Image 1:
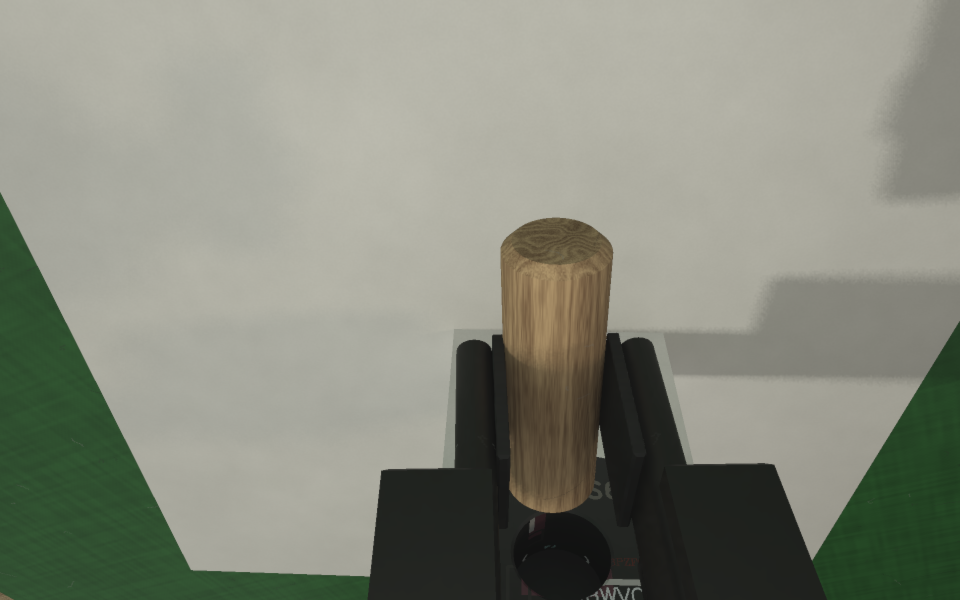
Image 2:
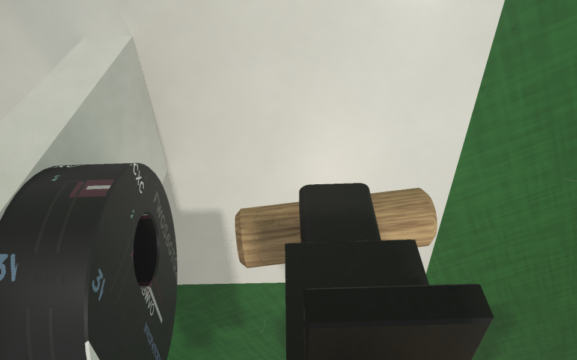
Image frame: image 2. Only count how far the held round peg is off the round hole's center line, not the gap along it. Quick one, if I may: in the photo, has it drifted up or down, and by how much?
Up, 3 mm

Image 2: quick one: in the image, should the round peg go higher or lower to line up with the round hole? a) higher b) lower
b

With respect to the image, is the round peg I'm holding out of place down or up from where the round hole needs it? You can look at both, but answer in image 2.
up

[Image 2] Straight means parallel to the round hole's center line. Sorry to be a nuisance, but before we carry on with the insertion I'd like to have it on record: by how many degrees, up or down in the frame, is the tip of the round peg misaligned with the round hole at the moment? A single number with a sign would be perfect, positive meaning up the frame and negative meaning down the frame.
-5°

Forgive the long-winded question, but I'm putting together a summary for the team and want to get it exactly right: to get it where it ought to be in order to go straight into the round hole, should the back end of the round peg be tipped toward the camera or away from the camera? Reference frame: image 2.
Toward

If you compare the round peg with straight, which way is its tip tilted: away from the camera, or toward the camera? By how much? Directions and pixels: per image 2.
Toward the camera, 2 degrees

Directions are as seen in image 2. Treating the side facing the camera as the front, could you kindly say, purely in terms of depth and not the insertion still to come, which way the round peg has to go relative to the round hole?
Toward the back

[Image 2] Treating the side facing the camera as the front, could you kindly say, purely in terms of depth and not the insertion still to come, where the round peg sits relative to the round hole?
In front of it
